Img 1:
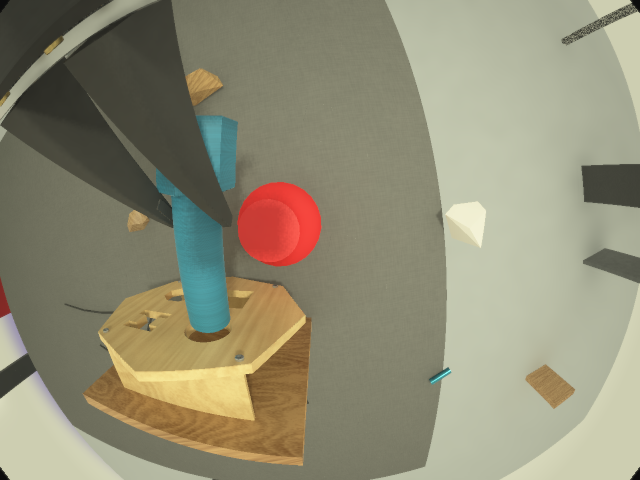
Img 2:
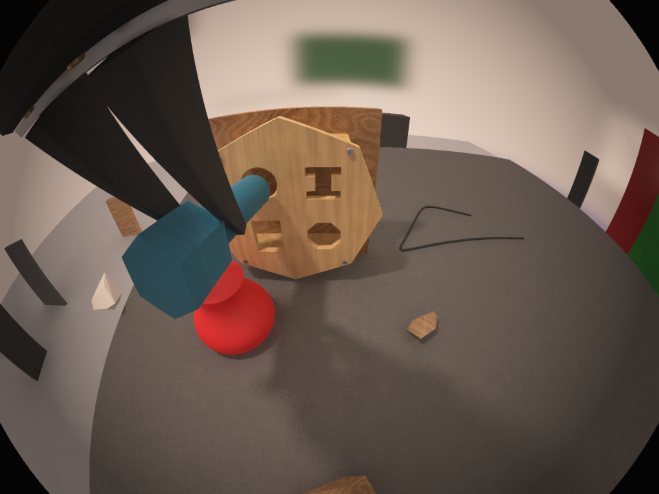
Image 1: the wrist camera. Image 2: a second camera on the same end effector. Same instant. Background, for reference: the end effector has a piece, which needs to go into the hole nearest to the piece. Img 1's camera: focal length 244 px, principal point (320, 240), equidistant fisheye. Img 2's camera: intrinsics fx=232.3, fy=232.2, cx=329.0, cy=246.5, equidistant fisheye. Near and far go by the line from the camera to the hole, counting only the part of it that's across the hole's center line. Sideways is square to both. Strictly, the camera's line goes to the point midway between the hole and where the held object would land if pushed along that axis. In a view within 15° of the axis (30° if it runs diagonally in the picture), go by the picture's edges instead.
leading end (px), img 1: (210, 321)
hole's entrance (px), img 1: (207, 329)
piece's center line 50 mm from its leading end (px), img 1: (200, 256)
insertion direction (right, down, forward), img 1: [0.00, 0.99, 0.16]
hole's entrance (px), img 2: (258, 185)
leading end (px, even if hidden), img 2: (255, 190)
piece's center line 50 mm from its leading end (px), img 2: (229, 211)
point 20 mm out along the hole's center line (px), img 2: (252, 196)
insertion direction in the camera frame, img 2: [0.00, -0.64, 0.77]
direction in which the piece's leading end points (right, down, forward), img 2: [0.08, -0.50, 0.86]
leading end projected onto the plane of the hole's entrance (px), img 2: (256, 187)
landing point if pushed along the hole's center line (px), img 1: (211, 328)

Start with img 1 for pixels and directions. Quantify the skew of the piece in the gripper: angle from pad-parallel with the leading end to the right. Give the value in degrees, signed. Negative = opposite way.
-4.5

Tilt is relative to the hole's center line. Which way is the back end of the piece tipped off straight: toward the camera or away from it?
The back end is tipped toward the camera.

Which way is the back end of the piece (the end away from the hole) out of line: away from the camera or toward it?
Toward it

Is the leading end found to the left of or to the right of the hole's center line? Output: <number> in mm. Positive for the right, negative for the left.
3

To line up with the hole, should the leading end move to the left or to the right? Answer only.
left

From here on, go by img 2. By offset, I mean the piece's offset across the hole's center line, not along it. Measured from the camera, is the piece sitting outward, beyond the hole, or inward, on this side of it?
Outward
